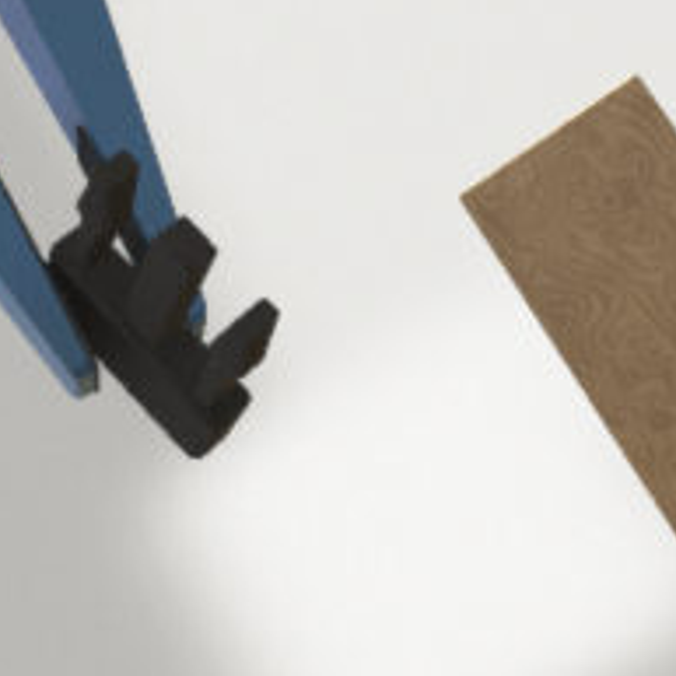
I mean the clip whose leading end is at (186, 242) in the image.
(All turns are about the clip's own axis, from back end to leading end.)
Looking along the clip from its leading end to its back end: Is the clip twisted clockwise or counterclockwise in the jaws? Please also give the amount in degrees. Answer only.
15 degrees counterclockwise
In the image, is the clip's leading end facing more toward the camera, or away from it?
toward
